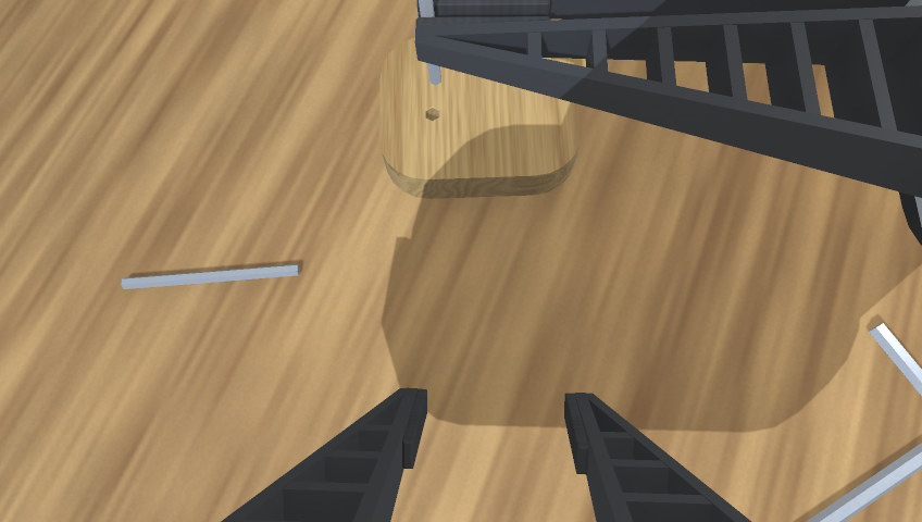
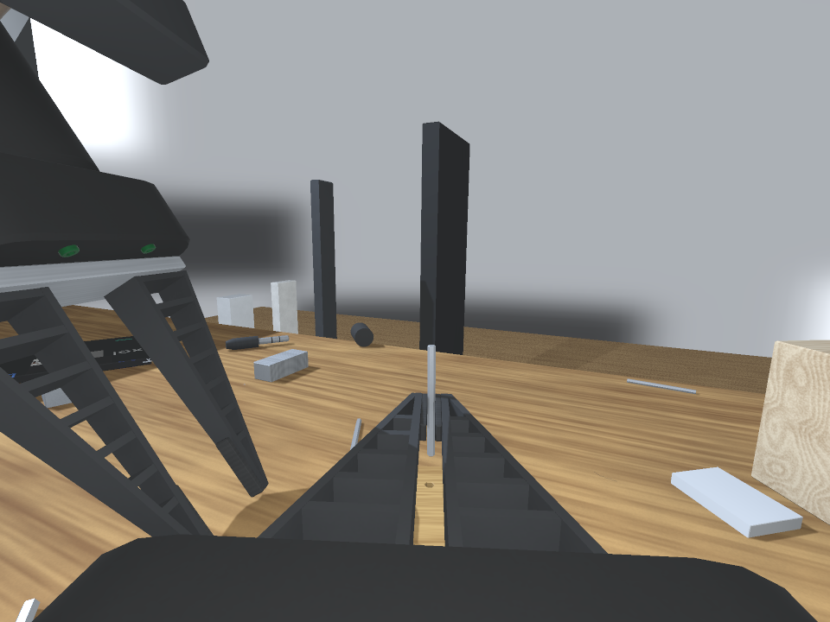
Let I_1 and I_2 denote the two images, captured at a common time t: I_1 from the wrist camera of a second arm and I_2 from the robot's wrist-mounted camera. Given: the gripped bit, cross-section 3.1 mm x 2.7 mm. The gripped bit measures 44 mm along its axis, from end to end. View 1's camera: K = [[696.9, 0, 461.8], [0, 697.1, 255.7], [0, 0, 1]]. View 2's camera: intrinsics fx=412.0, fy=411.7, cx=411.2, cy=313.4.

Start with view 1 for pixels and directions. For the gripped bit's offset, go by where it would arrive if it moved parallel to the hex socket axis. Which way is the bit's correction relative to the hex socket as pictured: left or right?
Left
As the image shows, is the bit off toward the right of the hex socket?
Yes
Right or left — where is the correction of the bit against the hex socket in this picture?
Left
